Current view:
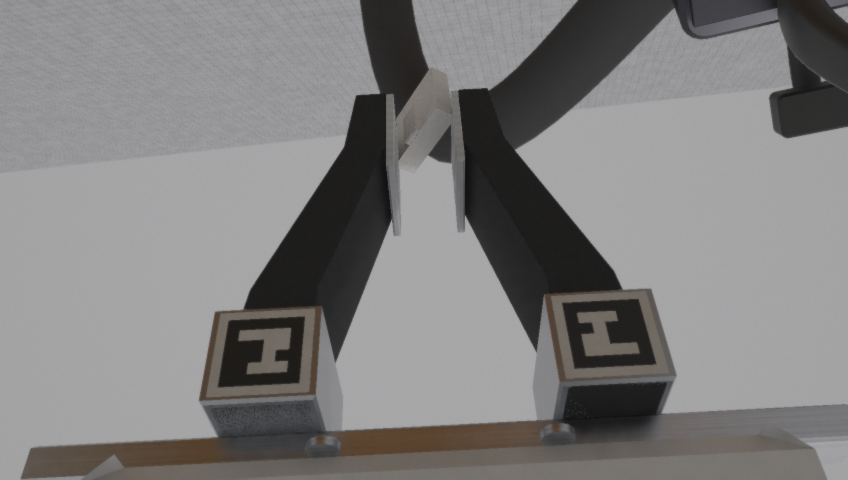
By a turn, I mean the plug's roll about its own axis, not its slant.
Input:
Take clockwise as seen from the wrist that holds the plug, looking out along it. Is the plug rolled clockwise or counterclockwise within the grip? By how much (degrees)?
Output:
31.9° clockwise
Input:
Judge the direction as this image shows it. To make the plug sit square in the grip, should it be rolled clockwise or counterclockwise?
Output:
counterclockwise
